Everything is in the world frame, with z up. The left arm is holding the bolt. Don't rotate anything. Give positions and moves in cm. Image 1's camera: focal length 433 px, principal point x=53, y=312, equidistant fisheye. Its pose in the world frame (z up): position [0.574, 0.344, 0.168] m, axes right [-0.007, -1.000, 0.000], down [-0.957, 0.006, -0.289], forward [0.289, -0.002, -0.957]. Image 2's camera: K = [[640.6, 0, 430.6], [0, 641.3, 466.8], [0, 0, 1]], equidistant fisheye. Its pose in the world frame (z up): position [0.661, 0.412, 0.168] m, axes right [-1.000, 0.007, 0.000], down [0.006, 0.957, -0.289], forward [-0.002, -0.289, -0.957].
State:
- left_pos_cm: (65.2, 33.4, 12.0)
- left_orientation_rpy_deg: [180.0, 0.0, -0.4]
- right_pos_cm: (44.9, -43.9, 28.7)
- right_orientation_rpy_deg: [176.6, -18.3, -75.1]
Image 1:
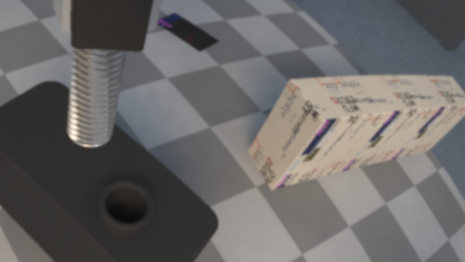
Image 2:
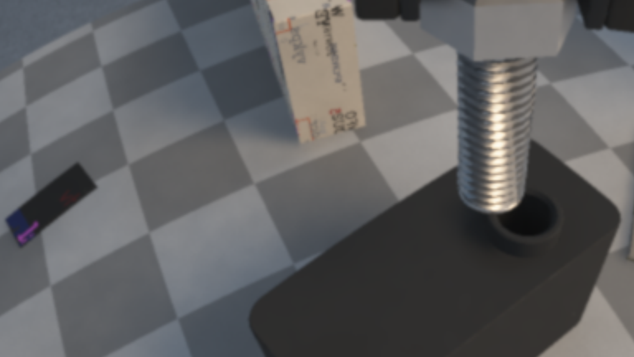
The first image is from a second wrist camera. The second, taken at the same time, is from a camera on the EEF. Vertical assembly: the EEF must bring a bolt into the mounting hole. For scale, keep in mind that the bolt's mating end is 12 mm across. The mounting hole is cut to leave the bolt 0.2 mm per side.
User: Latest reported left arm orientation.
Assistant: [180.0, 0.0, -0.4]
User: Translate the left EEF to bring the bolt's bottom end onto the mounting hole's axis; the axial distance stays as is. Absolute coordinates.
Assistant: (64.2, 32.2, 12.0)
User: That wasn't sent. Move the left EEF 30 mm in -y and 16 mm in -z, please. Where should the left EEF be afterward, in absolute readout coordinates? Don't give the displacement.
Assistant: (65.2, 30.4, 10.4)
